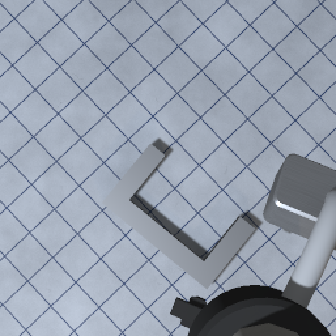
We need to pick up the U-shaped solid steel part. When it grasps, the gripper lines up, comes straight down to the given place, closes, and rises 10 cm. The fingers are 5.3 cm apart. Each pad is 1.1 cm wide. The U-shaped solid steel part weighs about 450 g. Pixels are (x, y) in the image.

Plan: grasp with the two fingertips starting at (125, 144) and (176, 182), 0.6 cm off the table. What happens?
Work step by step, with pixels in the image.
Way in: clear.
The fingers overlap it by 1.1 cm from their tips.
Width at the pads: 1.5 cm
Once gripped, the pads press on it head-on.
Weight: about 450 g
Center of mass: (171, 224), 5.6 cm horizontally from the middle of where it's gripped
The pads can hold that.
Answer: It's held firmly, and lifts cleanly.
